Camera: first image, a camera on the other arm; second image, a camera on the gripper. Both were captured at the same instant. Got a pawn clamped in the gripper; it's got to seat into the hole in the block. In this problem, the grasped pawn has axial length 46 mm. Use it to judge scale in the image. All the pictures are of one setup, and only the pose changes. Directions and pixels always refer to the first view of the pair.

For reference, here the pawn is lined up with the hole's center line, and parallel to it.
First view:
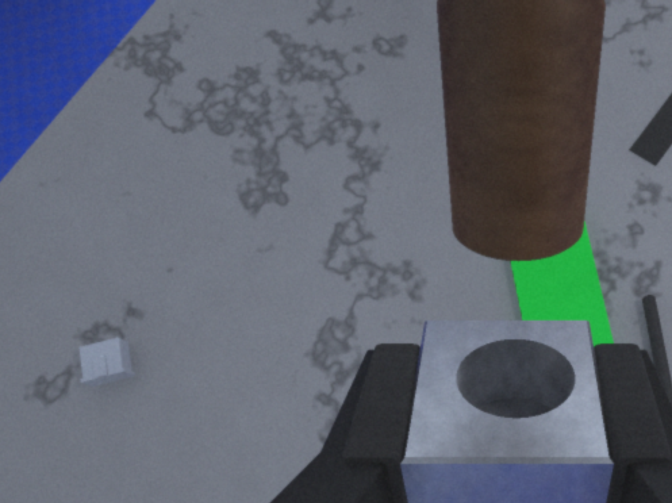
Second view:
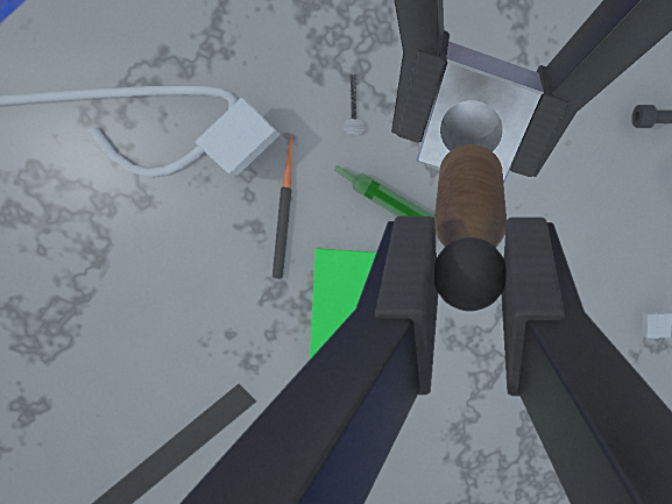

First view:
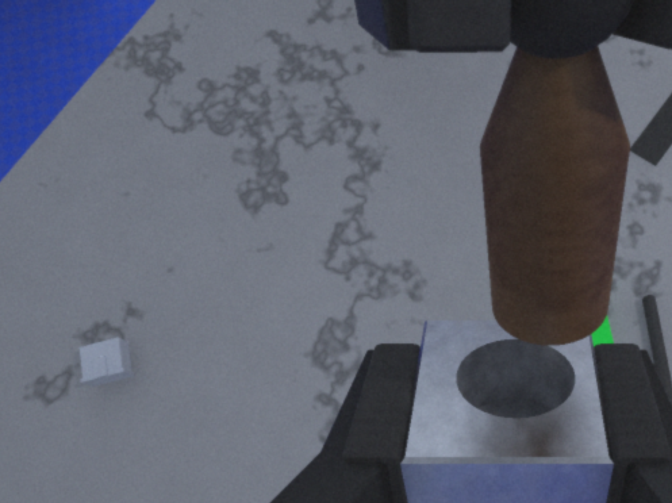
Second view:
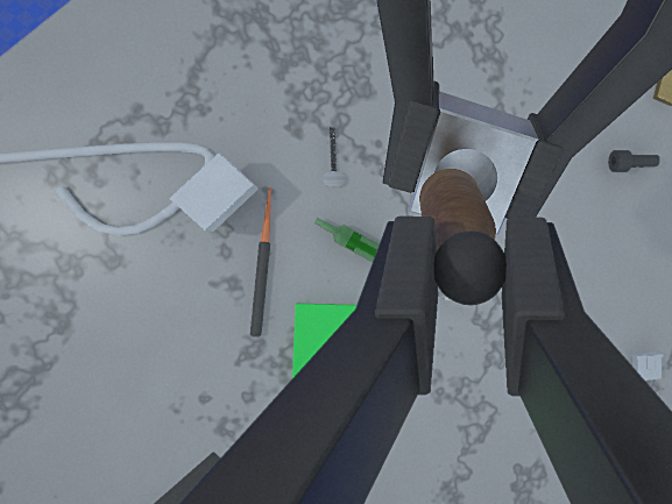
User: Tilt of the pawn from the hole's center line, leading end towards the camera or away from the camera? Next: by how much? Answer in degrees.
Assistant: 8 deg away

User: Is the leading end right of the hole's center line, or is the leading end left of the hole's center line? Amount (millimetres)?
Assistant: 4.5 mm right

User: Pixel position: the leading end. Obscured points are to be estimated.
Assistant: (549, 306)

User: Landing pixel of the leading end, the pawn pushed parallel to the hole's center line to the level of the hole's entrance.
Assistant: (545, 371)
